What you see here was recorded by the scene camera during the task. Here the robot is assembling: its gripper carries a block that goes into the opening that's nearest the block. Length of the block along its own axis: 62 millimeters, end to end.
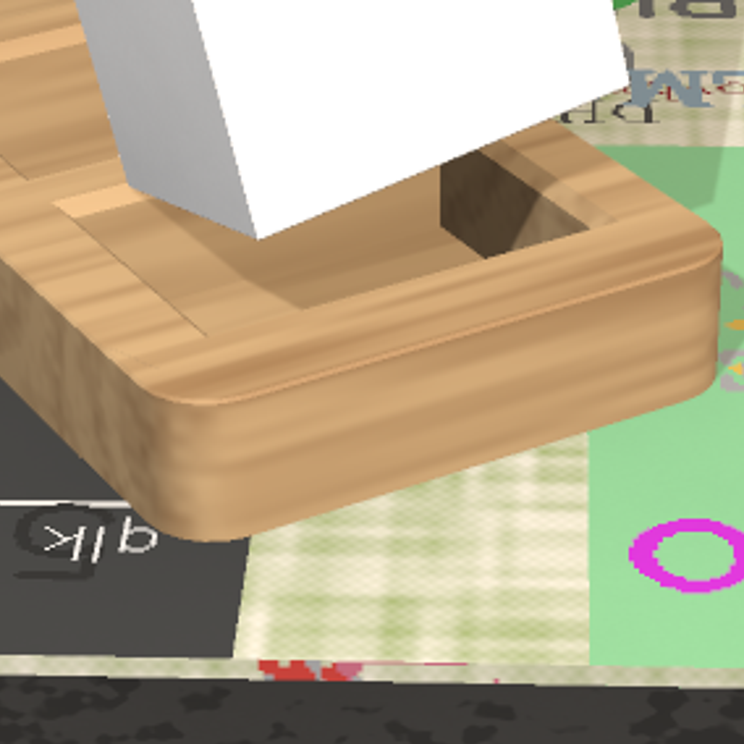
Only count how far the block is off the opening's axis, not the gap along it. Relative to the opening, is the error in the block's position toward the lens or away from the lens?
Away from the lens
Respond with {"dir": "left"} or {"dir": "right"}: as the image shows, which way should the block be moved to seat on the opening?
{"dir": "left"}
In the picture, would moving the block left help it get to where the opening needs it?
Yes
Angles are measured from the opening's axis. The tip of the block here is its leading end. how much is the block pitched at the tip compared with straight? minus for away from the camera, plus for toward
+7.3°
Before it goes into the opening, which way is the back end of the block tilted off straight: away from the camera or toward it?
The back end is tilted 7.3° away from the camera.
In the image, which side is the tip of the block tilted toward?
Right
